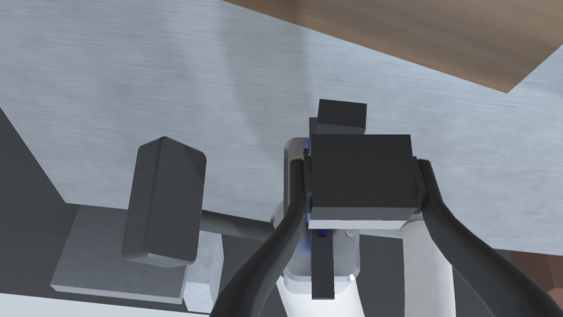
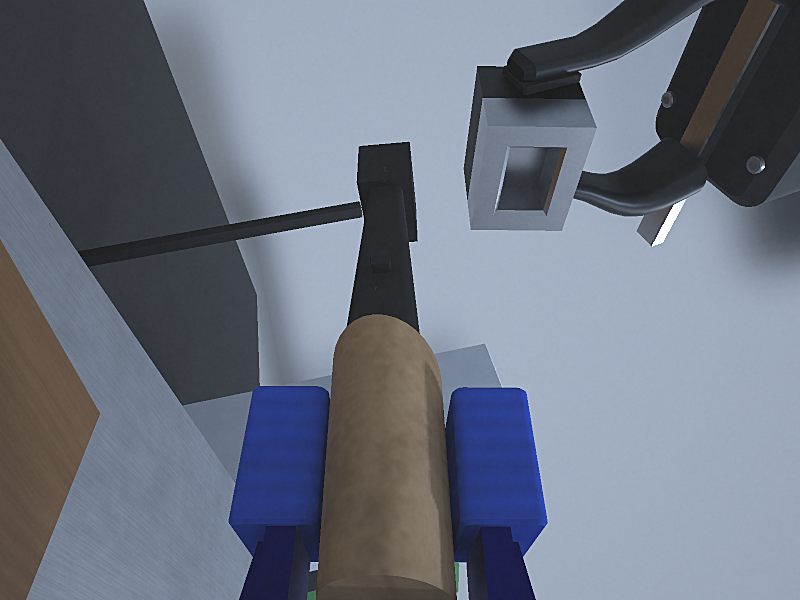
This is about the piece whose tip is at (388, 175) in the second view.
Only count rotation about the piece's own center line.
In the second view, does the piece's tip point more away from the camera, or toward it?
away

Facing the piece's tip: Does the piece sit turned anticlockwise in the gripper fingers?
no
